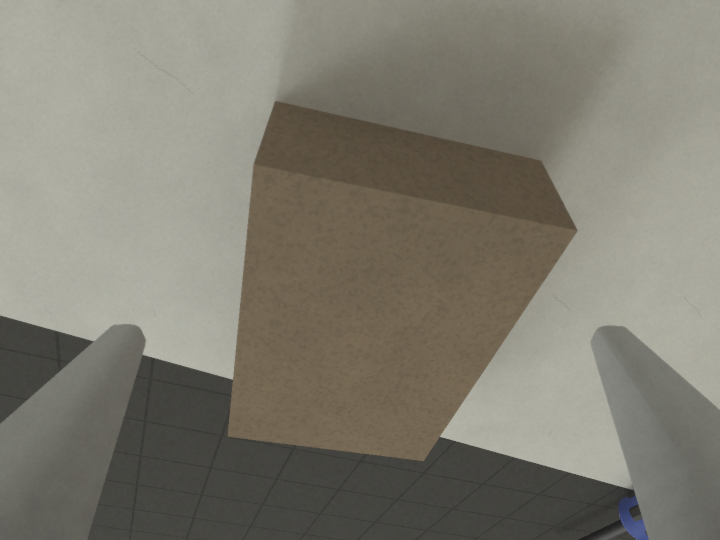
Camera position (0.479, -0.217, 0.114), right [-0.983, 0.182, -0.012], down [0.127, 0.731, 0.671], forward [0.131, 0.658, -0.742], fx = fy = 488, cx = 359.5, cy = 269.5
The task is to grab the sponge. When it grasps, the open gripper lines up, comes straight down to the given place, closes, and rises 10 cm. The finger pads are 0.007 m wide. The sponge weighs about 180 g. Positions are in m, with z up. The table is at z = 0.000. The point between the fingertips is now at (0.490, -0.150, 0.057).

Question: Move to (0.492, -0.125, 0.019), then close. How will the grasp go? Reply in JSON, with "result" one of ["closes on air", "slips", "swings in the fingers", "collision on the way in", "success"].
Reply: {"result": "success"}

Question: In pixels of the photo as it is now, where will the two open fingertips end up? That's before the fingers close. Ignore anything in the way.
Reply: (228, 287) and (526, 287)

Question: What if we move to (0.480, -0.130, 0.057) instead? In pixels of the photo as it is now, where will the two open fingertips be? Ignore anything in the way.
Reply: (237, 390) and (635, 392)
